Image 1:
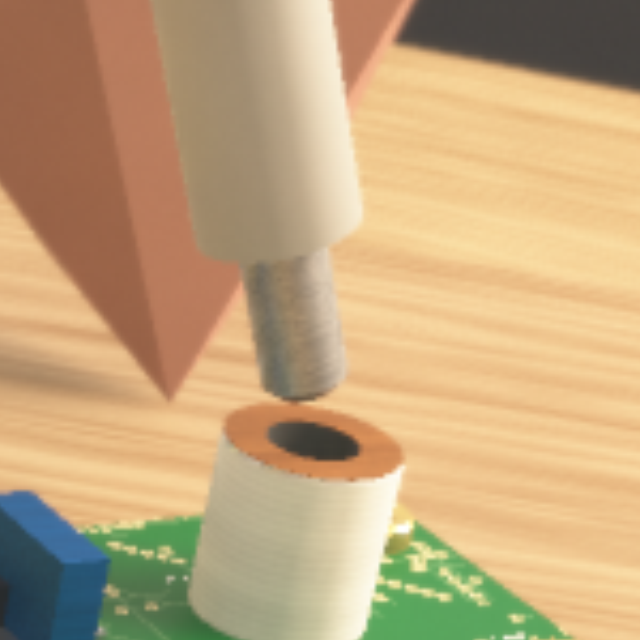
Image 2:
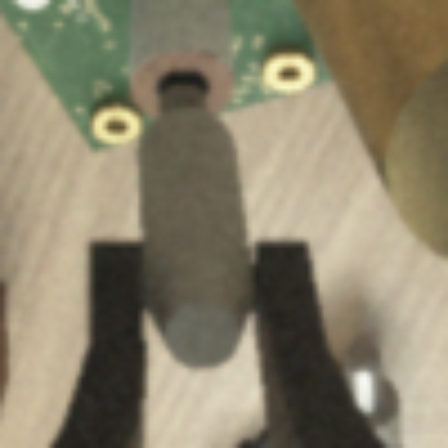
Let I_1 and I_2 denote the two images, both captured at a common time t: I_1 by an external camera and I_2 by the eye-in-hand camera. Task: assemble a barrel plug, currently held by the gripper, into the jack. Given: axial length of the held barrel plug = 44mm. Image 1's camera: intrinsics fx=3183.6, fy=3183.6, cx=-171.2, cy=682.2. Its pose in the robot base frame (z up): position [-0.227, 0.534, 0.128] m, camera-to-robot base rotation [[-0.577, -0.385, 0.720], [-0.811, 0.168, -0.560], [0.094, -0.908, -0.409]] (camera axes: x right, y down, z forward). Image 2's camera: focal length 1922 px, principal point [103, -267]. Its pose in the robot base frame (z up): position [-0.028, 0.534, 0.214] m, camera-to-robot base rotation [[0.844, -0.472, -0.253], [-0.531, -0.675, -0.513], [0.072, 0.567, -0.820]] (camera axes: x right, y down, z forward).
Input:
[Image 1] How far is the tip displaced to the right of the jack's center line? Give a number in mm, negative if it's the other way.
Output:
-1.1

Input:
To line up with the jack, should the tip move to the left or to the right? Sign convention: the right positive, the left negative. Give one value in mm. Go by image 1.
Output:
1.1

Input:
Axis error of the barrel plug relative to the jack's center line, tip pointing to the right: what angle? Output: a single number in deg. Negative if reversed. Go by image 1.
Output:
20

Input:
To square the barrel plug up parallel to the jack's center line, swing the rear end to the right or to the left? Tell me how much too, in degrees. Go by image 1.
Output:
right, 20°

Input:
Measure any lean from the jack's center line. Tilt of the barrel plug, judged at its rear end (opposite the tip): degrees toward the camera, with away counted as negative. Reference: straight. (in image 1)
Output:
6°
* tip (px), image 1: [306, 388]
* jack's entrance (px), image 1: [313, 441]
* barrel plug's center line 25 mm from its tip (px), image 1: [241, 9]
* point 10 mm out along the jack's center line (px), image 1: [345, 294]
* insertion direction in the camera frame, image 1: [-0.13, 0.87, 0.47]
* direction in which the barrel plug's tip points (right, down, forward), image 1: [0.22, 0.85, 0.48]
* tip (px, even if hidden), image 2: [182, 104]
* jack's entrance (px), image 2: [182, 87]
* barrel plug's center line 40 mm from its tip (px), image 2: [200, 311]
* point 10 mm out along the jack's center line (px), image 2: [186, 157]
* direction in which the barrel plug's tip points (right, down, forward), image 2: [0.00, -0.28, 0.96]
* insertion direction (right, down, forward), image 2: [0.00, -0.59, 0.80]
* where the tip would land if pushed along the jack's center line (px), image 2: [181, 79]
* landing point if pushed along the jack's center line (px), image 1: [295, 440]

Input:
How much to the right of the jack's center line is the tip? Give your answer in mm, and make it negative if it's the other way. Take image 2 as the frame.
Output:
-0.1
